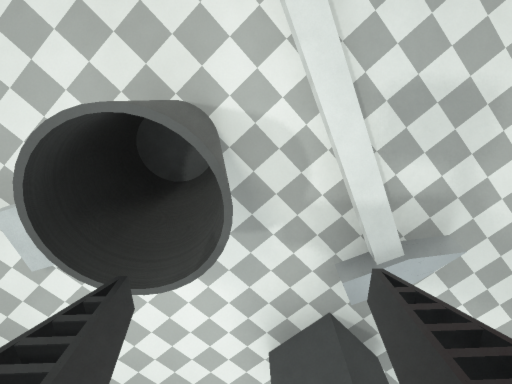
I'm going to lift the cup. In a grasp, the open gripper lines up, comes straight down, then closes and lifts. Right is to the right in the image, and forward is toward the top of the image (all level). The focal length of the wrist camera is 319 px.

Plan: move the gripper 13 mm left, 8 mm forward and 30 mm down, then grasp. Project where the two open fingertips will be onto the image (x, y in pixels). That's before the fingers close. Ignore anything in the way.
(119, 223) and (312, 218)

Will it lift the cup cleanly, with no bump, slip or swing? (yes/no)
no
